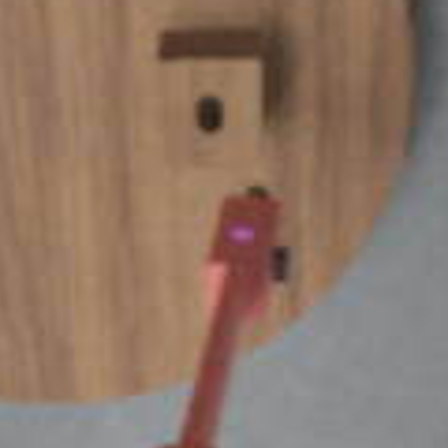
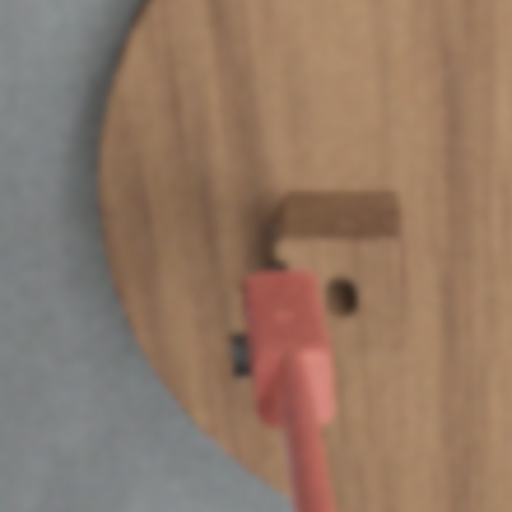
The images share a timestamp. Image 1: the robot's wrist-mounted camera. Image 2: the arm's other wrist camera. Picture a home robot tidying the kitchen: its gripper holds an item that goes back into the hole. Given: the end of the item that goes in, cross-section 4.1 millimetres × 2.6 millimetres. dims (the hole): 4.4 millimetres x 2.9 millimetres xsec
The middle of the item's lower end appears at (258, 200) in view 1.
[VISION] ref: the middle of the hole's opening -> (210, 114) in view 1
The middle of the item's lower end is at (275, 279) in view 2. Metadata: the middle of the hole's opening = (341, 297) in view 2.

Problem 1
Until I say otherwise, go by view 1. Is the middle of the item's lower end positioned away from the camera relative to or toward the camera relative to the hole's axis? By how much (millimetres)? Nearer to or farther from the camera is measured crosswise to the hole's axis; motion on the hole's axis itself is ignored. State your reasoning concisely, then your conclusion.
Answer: View 1: tip at (258, 200), hole at (210, 114)
View 2: tip at (275, 279), hole at (341, 297)
Let g be the gap along the axis, d the offset away from view 1's camera, and s the offset to the right in view 1
s ≈ 4.9 mm
In view 1 it looks 8.6 mm out along the axis: 0.45 g + 0.89 d - 0.03 s = 8.6
In view 2 it looks -1.1 mm out along the axis: 0.59 g - 0.81 d + 0.09 s = -1.1
Solving: g = 6.4 mm, d = 6.6 mm
Answer: 6.6 mm away

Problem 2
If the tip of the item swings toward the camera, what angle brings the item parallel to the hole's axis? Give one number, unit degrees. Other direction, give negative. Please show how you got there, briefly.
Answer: If it were straight, the item would be seen about 30° from end-on
It's seen about 34° from end-on
Its back end leans 34 - 30 = 4° away from the camera, so its tip points toward the camera
Answer: -4

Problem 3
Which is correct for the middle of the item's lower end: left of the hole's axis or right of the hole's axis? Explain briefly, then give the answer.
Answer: Tip at (258, 200), hole at (210, 114)
Gap along the axis ≈ 6.5 mm
Pushed straight in, it lands at (257, 170)
Its miss has a component of 46.4 px right
Scale that way ≈ 9.48 px/mm
Offset = 46.4 / 9.48 = 4.9 mm
Answer: right

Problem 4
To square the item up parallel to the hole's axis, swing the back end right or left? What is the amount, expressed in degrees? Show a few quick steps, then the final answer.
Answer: Tip at (258, 200)
30 mm back along its center line: (212, 382)
If it were straight, that would be at (262, 367)
The difference has a component of 50.6 px left
At about 11.06 px/mm, that's 50.6 / 11.06 = 4.6 mm
Its back end leans asin(4.6 / 30) = 9° that way, so its tip points right
Answer: 9 degrees right
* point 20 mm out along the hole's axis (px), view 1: (208, 211)
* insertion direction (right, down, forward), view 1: [0.00, -0.63, 0.78]
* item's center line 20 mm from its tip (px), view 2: (298, 415)
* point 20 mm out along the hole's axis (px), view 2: (331, 442)
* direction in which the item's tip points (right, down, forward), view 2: [-0.15, -0.64, 0.75]
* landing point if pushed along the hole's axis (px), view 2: (280, 236)

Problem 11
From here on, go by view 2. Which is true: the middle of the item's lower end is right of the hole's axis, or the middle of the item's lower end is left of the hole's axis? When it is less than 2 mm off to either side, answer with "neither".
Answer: left

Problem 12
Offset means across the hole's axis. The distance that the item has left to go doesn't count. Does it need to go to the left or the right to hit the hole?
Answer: right
